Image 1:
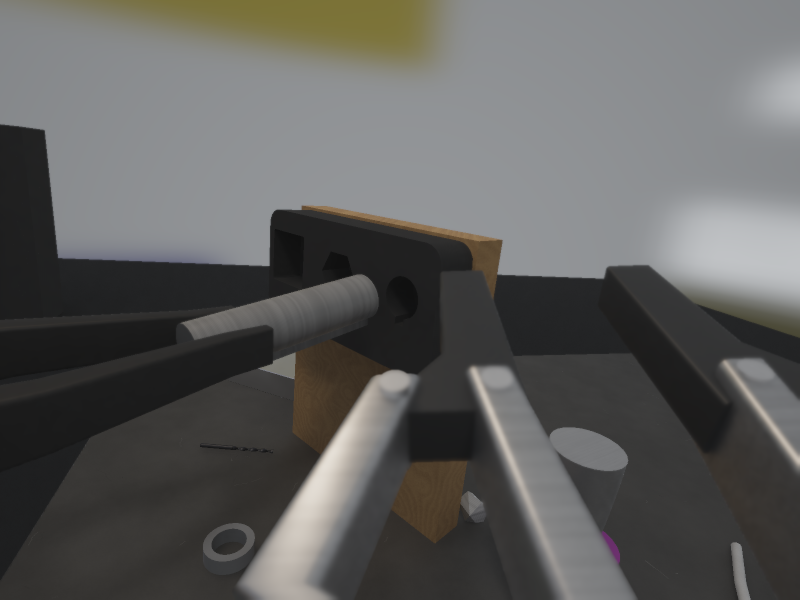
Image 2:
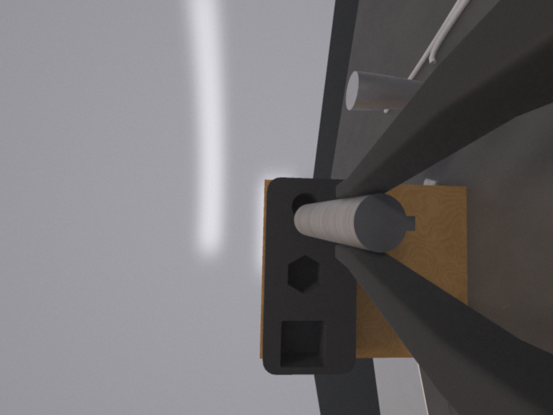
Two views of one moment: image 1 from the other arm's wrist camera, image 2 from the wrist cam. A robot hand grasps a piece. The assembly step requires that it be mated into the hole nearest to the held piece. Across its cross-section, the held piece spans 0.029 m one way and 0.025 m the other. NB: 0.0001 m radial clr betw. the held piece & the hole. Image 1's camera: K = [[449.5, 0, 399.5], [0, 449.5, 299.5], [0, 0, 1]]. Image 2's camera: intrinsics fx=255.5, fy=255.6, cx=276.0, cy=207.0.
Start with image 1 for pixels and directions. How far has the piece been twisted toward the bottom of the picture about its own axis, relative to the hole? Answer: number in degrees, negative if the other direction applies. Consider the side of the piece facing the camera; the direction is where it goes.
0
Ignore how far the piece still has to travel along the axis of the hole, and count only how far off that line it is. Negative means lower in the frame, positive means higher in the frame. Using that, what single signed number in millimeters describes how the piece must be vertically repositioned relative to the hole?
-4.7 mm
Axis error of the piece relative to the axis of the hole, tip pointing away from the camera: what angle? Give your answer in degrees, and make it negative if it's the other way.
-3
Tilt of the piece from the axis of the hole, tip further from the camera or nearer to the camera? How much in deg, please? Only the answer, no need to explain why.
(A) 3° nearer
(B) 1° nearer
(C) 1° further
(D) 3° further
A
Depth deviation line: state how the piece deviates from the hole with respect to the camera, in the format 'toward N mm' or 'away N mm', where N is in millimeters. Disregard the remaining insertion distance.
away 10.1 mm
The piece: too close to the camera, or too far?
Too far
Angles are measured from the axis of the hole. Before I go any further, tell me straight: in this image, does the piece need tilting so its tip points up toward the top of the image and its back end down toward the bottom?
No
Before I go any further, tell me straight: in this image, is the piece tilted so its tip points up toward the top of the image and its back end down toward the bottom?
Yes
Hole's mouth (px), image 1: [401, 298]
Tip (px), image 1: [363, 296]
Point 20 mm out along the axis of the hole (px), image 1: [376, 302]
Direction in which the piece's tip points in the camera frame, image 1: [0.70, -0.25, 0.67]
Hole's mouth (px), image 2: [306, 207]
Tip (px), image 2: [309, 219]
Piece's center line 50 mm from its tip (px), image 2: [335, 220]
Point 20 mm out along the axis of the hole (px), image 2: [310, 205]
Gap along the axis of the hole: 19.6 mm
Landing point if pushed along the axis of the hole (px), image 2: [305, 219]
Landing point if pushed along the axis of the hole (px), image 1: [388, 292]
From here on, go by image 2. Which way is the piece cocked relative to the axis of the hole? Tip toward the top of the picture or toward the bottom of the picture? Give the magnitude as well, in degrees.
Up, 1°
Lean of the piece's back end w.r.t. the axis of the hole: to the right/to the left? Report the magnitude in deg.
Right, 7°
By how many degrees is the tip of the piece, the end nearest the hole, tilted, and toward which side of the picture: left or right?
7° to the left
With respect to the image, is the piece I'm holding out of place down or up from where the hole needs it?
down
